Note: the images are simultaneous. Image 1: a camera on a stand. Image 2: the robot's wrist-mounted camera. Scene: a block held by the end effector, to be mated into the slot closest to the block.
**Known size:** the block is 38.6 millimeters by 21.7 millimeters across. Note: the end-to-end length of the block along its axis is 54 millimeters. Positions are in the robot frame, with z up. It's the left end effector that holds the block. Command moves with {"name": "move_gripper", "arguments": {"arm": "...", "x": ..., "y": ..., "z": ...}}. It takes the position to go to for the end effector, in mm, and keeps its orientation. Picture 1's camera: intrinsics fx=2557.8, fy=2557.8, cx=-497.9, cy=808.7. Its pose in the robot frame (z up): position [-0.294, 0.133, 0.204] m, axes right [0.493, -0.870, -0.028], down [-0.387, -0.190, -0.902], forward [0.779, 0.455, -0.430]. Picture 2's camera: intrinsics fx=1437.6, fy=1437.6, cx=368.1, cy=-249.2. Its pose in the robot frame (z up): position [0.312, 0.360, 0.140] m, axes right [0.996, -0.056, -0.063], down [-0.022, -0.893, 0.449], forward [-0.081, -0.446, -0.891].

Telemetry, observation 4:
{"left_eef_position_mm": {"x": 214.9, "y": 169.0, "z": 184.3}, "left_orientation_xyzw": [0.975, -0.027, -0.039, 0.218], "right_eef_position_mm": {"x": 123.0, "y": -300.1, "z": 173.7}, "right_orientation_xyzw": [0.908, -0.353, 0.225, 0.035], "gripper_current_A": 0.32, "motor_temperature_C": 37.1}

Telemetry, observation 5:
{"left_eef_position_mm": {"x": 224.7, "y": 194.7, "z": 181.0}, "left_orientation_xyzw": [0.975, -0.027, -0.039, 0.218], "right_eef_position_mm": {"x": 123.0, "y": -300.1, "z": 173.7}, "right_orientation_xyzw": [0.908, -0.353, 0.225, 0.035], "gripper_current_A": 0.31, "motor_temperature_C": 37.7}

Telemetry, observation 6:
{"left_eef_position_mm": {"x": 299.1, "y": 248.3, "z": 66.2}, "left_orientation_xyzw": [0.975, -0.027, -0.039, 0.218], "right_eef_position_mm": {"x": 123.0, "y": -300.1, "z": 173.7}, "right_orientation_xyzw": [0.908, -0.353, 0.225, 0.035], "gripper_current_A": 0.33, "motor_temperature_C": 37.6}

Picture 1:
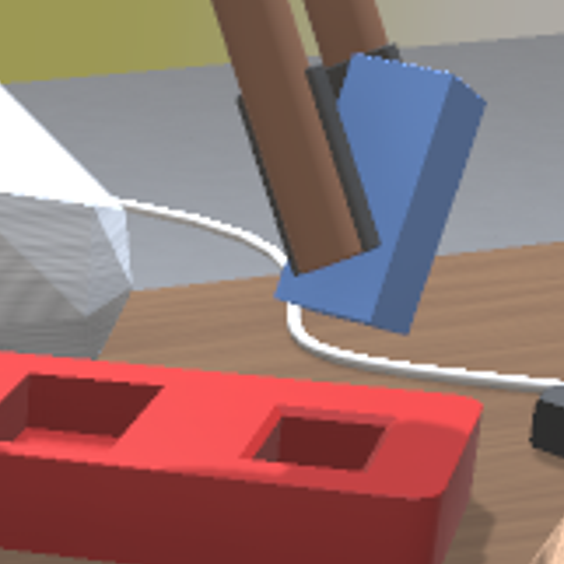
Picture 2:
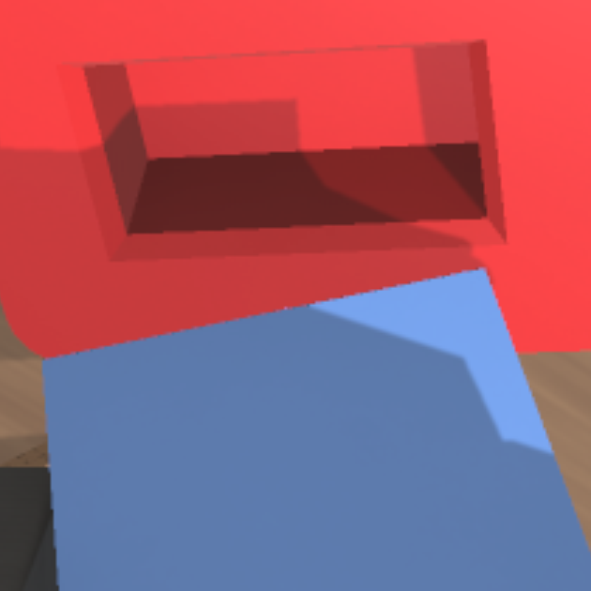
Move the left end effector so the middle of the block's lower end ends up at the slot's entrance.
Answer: {"name": "move_gripper", "arguments": {"arm": "left", "x": 297.4, "y": 249.9, "z": 38.6}}
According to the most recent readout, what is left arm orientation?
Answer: [0.975, -0.027, -0.039, 0.218]
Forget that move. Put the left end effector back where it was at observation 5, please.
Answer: {"name": "move_gripper", "arguments": {"arm": "left", "x": 224.7, "y": 194.7, "z": 181.0}}
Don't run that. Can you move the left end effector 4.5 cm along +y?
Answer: {"name": "move_gripper", "arguments": {"arm": "left", "x": 299.1, "y": 293.3, "z": 66.2}}
